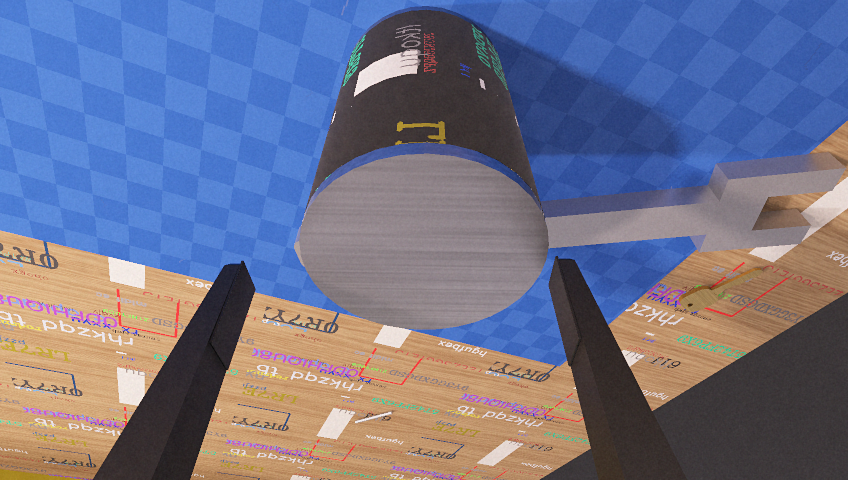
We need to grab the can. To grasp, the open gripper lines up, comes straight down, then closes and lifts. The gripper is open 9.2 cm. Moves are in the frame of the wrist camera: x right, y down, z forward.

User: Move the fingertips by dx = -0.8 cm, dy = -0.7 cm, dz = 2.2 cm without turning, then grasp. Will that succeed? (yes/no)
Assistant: no
